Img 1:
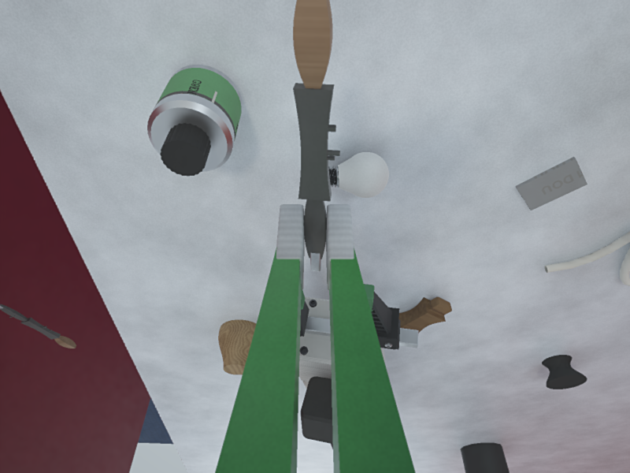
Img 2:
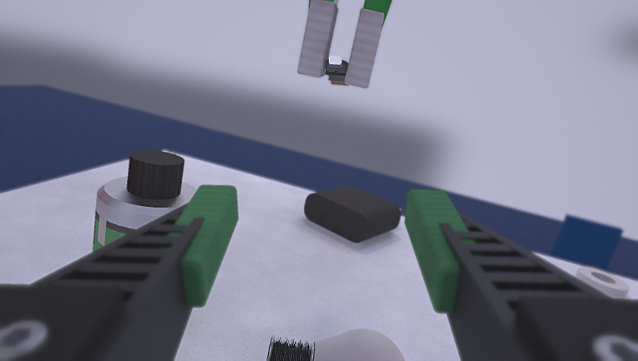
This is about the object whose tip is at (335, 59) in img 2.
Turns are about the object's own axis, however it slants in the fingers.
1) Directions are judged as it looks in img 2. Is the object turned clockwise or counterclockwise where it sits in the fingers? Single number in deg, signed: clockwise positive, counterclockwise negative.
-8
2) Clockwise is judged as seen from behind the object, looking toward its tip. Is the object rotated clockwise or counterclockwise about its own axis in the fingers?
clockwise
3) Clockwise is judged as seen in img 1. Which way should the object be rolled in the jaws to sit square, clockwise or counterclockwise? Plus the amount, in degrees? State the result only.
counterclockwise, 8°
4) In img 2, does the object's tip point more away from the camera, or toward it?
toward
